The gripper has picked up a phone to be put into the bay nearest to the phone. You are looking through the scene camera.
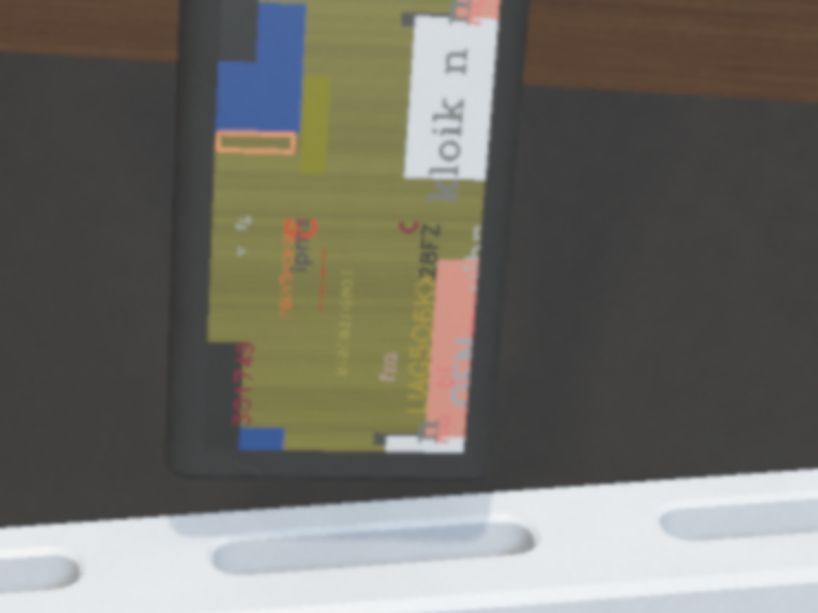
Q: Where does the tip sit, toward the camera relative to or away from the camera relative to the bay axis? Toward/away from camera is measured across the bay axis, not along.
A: Toward

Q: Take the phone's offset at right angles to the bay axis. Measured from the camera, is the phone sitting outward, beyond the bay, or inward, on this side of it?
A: Inward

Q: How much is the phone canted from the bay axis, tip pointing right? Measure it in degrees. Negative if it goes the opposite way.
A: -3

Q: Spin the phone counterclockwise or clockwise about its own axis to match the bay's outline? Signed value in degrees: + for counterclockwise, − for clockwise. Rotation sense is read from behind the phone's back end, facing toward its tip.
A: 0

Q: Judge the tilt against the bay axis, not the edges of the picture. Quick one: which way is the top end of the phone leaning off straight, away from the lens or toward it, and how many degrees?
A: Away from the lens, 10°

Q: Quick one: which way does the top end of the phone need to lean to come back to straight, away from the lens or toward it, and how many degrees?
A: Toward the lens, 10°

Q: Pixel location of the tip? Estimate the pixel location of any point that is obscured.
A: (327, 471)

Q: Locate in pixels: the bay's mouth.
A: (374, 544)

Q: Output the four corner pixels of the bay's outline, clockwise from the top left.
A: (209, 537), (526, 514), (541, 550), (216, 574)

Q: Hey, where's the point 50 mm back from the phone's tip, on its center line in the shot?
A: (347, 130)

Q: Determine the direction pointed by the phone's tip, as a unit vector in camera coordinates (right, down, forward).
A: [-0.06, 0.92, 0.39]

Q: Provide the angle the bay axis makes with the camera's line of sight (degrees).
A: 60°

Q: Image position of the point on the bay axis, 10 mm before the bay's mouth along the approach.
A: (374, 485)

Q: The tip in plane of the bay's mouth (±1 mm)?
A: No

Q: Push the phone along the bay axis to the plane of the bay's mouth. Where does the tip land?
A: (327, 548)
